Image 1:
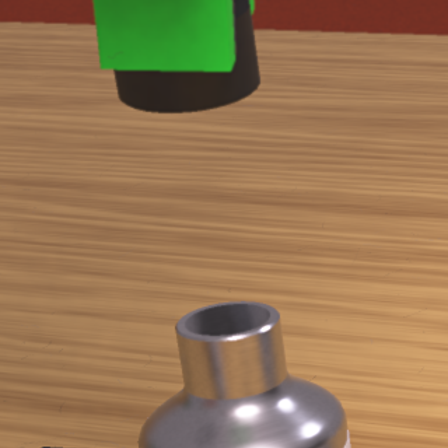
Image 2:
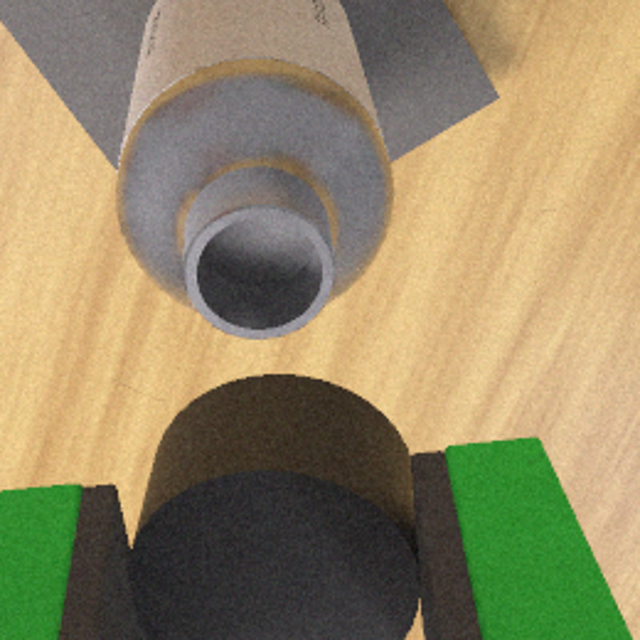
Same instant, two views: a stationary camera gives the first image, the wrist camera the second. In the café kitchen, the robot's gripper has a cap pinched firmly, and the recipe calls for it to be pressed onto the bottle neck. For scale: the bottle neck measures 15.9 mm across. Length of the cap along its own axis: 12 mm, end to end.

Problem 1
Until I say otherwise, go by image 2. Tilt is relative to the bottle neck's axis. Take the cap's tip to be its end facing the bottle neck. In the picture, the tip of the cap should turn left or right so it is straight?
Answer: left

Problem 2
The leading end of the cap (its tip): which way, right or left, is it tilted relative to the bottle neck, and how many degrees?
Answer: Right, 6°

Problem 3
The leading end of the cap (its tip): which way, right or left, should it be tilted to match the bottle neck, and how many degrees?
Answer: Left, 6°

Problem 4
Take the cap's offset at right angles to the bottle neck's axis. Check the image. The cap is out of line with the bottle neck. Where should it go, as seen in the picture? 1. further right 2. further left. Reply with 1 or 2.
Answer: 2

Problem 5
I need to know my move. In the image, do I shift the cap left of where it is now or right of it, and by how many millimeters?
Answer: Left of it, 1 mm

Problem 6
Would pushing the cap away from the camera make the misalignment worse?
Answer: No

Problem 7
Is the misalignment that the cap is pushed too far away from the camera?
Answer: No
